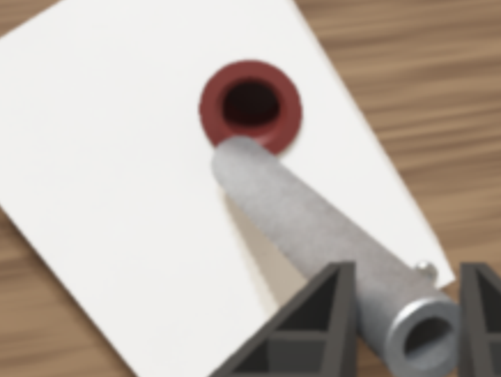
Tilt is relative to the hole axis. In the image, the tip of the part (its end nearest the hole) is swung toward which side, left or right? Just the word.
left
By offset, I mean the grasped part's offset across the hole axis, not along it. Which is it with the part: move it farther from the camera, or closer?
Move it closer to the camera, 11.4 mm.
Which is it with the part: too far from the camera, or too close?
Too far from the camera, 11.4 mm.
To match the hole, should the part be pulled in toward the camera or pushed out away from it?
Pulled in
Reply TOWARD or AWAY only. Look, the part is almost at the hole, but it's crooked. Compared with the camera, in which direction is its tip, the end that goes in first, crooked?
AWAY
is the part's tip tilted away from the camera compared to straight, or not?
yes
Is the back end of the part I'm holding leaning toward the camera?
Yes.
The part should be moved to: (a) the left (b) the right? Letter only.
b
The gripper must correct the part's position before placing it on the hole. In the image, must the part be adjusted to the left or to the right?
To the right
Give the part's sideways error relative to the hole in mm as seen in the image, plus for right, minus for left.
-1.5 mm
